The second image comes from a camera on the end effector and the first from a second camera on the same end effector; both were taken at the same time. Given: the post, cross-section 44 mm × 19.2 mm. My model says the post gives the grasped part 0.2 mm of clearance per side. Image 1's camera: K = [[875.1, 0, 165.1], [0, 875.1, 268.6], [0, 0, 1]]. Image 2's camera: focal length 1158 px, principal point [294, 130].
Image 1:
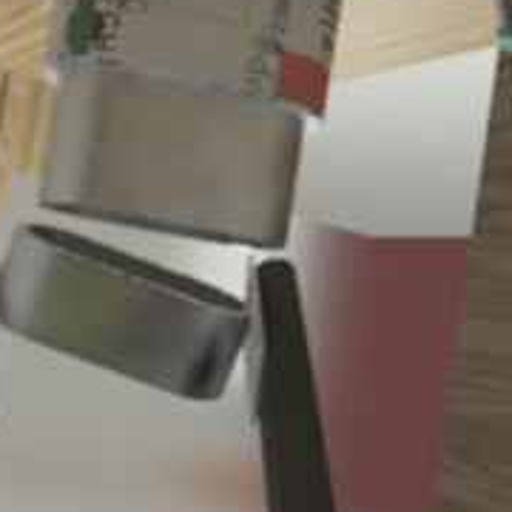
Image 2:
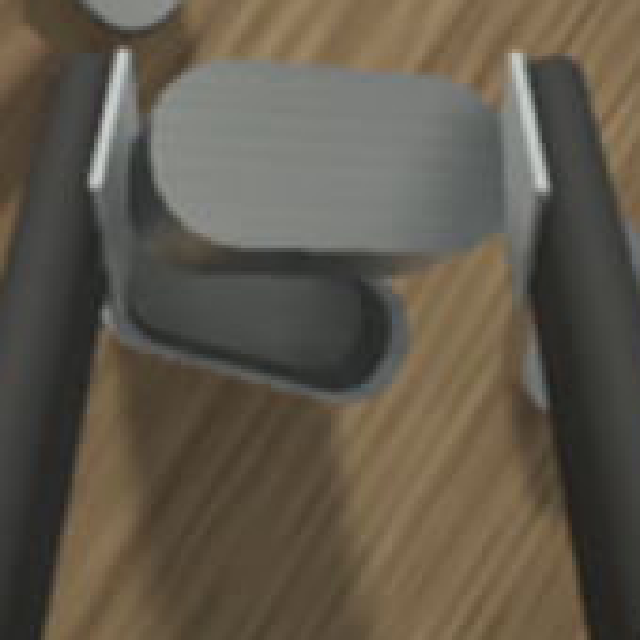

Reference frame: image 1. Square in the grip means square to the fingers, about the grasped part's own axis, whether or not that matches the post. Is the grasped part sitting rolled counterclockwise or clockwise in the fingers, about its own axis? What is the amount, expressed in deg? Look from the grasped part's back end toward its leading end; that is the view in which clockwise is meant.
3° counterclockwise
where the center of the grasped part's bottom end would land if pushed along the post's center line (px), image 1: [142, 234]
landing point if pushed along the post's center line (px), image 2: [289, 191]
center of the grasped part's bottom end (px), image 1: [137, 267]
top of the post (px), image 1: [163, 227]
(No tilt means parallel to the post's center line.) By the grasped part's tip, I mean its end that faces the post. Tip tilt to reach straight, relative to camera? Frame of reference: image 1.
15° away from the camera.
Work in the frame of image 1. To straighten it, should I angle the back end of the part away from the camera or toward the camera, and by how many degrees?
Toward the camera, 15 degrees
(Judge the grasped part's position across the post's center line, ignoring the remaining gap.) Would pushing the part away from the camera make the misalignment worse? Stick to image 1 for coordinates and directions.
Yes
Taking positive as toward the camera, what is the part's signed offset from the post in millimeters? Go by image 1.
-17.1 mm
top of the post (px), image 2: [259, 311]
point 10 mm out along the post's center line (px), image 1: [154, 285]
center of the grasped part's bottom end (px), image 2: [296, 191]
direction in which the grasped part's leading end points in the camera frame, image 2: [-0.33, 0.29, 0.90]
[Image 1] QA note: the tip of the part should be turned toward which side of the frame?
Left
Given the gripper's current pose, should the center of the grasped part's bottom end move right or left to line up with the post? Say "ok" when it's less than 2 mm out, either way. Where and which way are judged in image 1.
right
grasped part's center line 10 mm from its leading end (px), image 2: [321, 172]
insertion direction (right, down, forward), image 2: [-0.14, 0.05, 0.99]
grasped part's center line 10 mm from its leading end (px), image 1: [119, 314]
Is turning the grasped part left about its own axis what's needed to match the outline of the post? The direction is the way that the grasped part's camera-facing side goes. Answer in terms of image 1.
no
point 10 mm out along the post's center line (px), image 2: [268, 318]
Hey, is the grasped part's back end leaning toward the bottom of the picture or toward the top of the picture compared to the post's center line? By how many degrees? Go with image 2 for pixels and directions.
14° up
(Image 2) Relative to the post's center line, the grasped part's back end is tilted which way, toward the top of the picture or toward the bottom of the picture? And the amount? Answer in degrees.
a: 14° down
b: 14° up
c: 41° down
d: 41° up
b
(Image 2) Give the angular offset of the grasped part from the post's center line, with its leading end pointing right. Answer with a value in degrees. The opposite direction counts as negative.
-12
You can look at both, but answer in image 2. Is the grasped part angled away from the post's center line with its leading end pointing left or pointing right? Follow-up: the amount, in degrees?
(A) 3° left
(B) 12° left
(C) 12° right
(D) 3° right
B
